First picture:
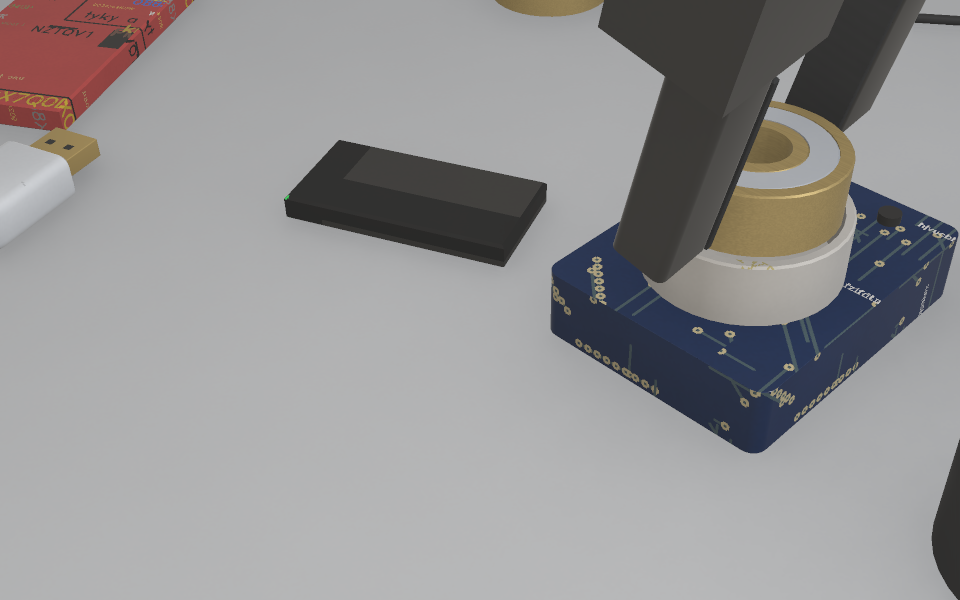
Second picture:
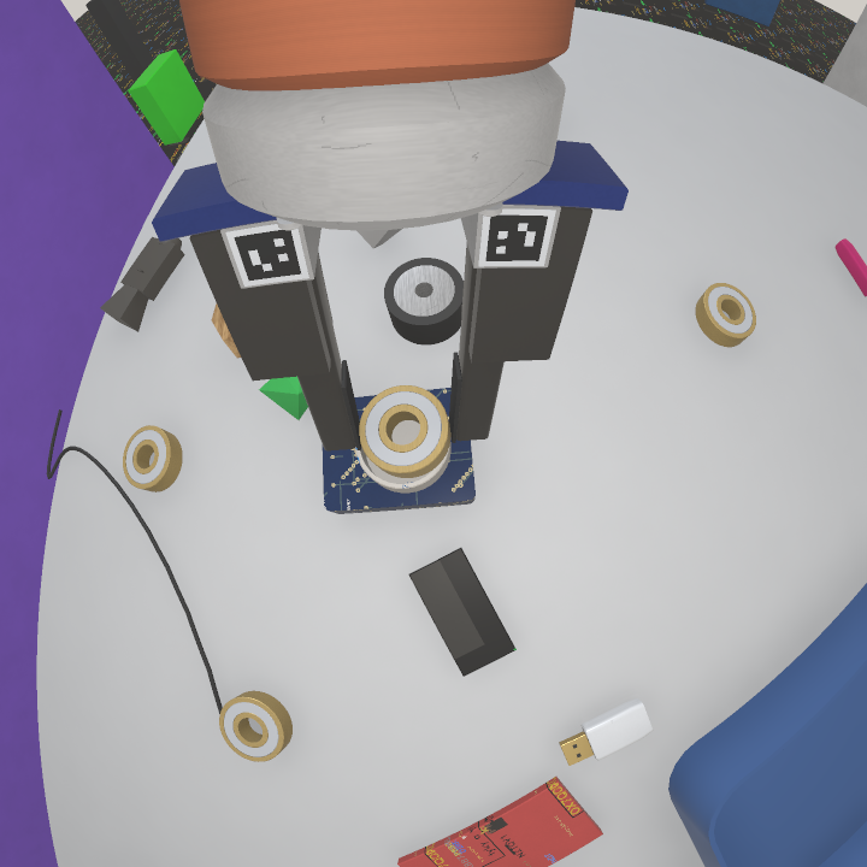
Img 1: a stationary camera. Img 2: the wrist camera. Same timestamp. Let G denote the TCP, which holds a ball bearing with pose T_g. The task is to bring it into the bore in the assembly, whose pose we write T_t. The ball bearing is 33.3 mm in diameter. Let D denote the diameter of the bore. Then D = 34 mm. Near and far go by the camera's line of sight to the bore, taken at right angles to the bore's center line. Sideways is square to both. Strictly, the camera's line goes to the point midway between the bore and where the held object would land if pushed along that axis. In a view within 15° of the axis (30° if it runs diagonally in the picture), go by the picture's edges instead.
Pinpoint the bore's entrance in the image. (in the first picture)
(748, 203)

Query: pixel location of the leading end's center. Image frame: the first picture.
(746, 201)

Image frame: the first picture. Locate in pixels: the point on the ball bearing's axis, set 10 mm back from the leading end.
(753, 152)

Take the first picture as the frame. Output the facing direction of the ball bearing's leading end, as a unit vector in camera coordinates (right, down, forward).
[0.00, 0.79, 0.61]

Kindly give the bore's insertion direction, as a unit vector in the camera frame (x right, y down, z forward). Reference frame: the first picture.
[0.02, 0.78, 0.63]

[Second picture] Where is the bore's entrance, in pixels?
(401, 441)

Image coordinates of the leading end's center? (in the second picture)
(408, 435)

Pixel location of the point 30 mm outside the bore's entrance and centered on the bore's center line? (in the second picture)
(389, 419)

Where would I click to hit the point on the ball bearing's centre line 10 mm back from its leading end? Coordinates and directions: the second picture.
(403, 429)

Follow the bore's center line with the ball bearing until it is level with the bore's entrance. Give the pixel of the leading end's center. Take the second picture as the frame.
(408, 437)

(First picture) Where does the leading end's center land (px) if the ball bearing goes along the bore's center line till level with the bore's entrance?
(744, 213)

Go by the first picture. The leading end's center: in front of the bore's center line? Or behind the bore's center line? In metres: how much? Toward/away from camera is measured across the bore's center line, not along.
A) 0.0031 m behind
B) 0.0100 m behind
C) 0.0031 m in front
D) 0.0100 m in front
C

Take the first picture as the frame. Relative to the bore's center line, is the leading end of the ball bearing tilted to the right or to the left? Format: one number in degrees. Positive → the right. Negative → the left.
-1

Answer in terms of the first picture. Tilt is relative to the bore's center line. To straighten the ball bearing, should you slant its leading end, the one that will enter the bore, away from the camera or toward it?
away

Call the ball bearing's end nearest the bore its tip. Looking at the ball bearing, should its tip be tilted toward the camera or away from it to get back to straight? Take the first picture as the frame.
away
